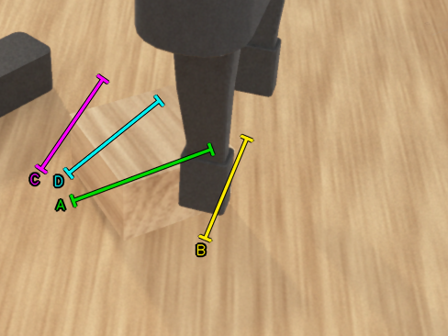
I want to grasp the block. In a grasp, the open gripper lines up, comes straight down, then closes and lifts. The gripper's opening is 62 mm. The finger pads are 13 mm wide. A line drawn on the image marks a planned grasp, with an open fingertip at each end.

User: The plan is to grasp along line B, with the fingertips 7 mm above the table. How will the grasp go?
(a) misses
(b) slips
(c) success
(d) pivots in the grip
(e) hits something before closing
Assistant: b
